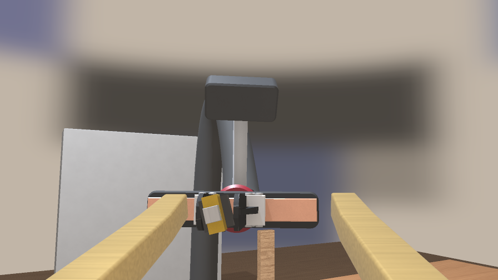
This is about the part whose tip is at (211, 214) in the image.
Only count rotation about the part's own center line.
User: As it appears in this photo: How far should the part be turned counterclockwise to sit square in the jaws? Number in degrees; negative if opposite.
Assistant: -14
